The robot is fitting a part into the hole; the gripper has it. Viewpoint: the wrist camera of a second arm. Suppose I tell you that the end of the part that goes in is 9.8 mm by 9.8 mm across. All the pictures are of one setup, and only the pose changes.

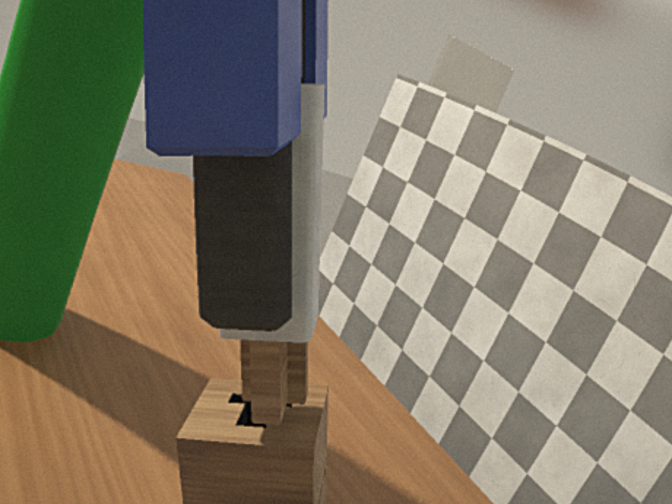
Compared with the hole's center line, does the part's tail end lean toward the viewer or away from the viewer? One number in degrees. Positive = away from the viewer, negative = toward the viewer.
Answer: 0
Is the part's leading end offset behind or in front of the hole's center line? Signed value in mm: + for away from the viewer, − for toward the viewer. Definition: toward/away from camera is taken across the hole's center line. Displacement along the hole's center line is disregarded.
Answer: -4.2
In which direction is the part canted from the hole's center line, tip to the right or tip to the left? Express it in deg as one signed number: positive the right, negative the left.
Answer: 0
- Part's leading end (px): x=271, y=408
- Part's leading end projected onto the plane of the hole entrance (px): x=271, y=423
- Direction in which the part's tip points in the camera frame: [-0.01, 0.92, 0.39]

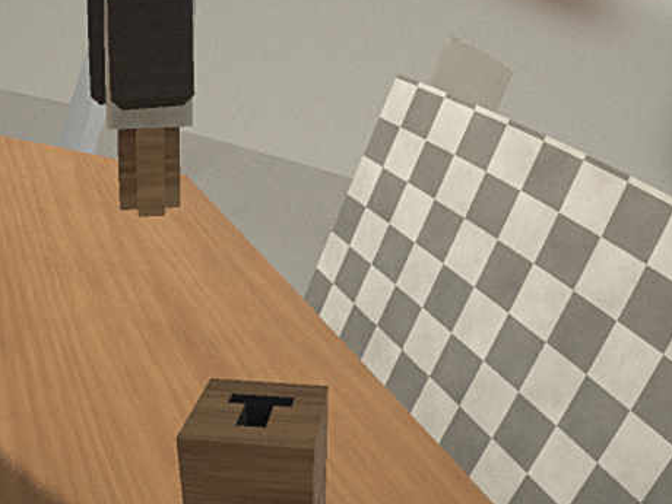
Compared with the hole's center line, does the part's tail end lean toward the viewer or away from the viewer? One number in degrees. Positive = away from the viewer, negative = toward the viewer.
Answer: 1
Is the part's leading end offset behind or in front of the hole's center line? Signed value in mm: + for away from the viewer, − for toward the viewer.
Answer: 12.3
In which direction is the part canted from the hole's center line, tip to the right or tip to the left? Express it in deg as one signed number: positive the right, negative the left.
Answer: -1
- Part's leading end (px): x=150, y=211
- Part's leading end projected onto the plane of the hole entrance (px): x=163, y=381
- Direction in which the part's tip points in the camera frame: [-0.03, 0.93, 0.36]

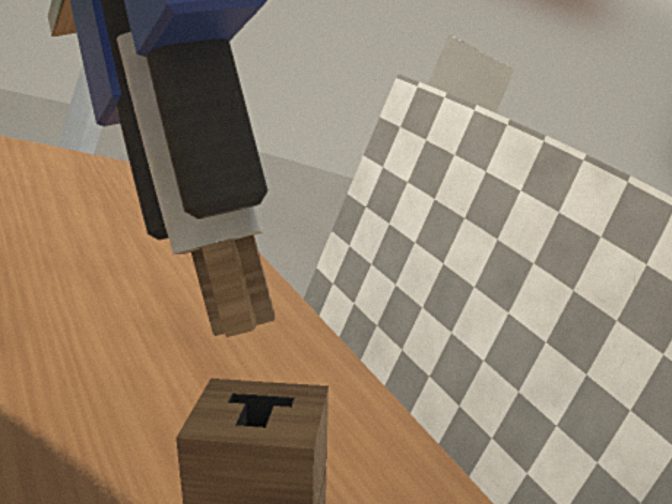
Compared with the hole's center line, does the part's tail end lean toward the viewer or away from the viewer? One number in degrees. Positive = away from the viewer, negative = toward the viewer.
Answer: 16
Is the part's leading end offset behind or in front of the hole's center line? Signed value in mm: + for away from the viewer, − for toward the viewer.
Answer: 0.5
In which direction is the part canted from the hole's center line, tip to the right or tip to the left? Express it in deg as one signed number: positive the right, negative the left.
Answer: 13
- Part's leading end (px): x=243, y=330
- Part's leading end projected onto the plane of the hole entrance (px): x=245, y=409
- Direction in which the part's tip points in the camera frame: [0.25, 0.96, 0.13]

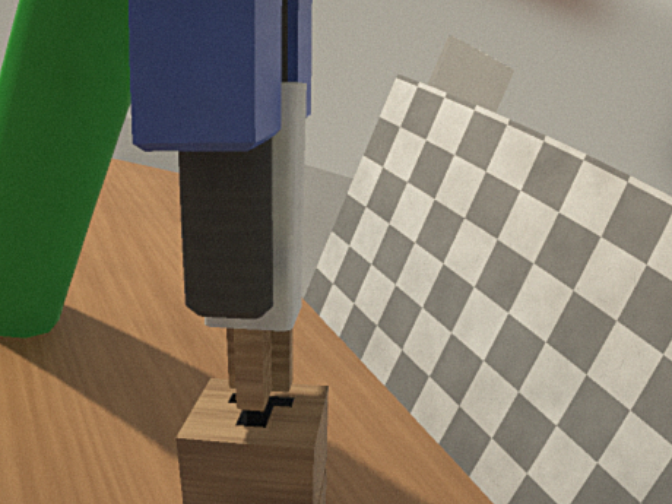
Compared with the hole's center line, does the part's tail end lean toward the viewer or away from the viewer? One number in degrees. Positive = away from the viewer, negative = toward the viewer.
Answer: 0
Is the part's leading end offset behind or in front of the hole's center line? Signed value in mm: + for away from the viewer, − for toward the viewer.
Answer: 0.0
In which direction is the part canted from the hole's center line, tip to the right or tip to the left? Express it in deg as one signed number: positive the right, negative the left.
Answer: 0
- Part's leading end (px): x=256, y=395
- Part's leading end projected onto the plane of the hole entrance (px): x=257, y=410
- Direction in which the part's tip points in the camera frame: [-0.01, 0.92, 0.39]

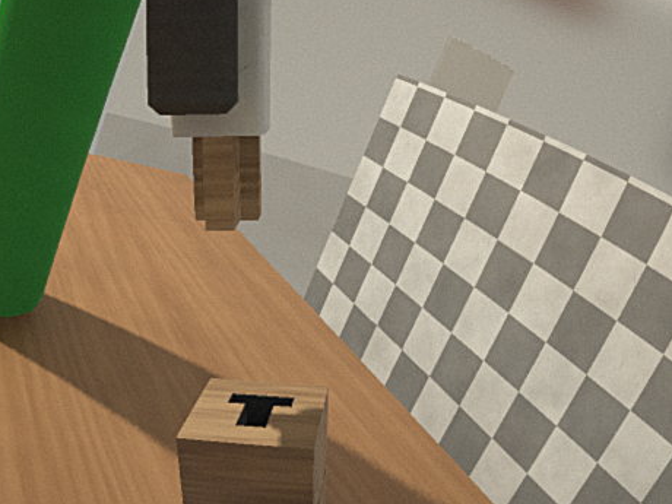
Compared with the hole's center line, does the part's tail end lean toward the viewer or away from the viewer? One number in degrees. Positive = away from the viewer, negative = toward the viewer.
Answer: 0
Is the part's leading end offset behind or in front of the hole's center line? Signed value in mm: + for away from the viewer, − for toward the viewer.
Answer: 4.1
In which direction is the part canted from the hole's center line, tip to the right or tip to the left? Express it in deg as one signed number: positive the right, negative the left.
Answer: 0
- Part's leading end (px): x=225, y=223
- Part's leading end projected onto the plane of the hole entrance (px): x=231, y=399
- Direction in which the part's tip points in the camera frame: [0.00, 0.92, 0.39]
